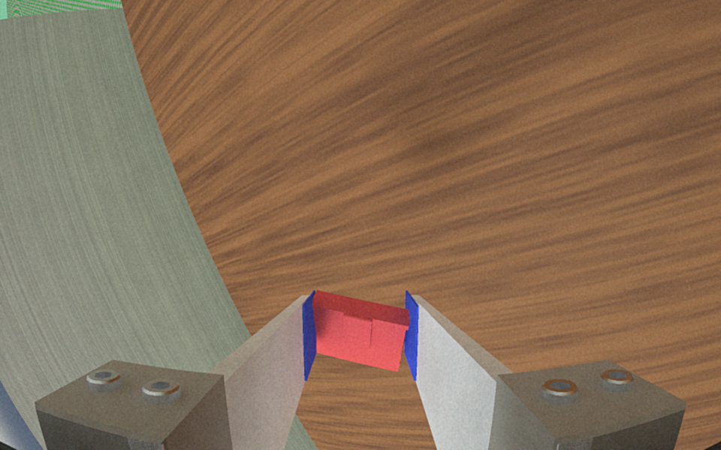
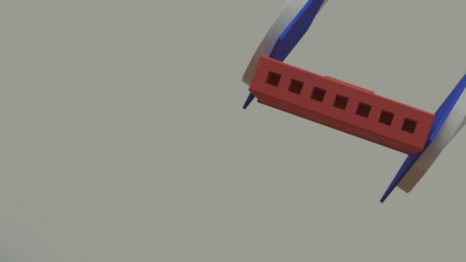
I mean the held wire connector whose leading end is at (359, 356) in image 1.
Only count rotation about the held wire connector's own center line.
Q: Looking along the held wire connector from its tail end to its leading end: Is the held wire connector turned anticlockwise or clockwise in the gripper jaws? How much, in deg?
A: 14.9° clockwise
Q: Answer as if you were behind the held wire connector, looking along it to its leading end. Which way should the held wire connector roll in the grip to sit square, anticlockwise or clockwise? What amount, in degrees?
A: 14.9° anticlockwise
